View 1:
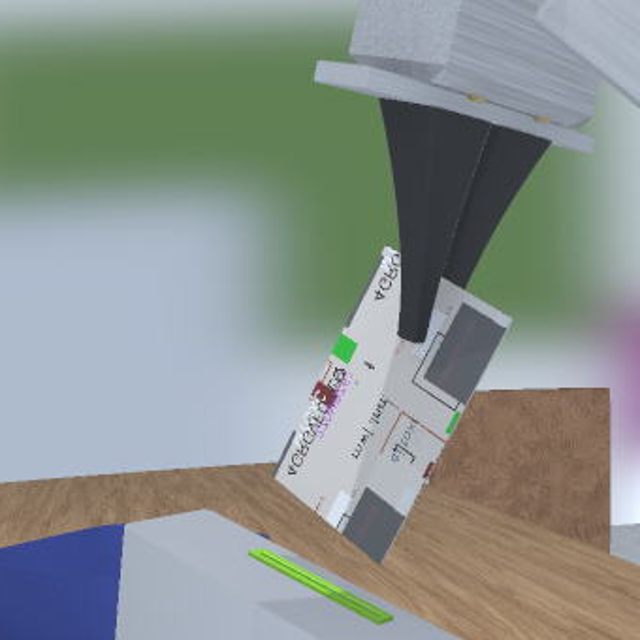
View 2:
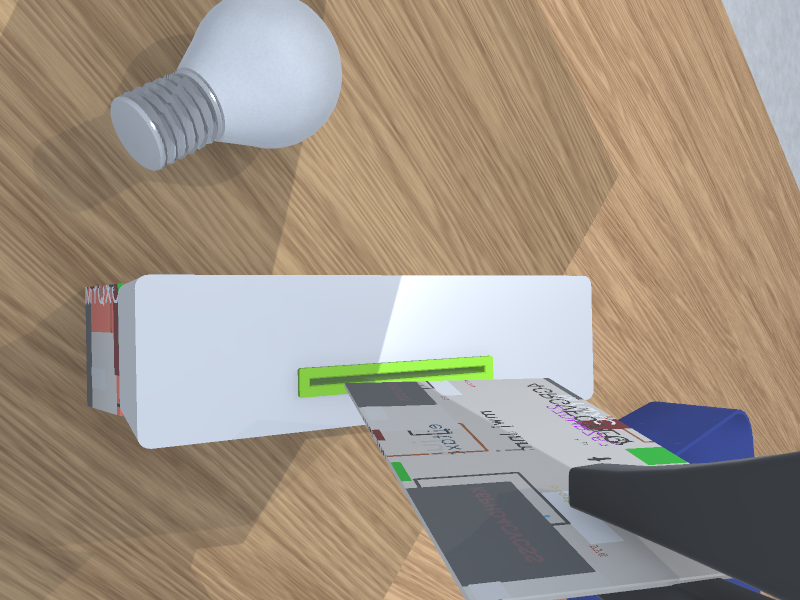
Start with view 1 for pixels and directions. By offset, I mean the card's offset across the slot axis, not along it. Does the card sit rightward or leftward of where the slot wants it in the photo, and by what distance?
Leftward, 1.5 mm
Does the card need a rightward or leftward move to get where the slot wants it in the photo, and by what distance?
Rightward, 1.5 mm
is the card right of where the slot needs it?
no
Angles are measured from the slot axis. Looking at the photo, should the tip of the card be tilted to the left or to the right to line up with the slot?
To the right.
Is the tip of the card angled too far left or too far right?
Too far left
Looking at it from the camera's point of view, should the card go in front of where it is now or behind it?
front
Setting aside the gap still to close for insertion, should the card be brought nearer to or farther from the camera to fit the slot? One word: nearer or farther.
nearer
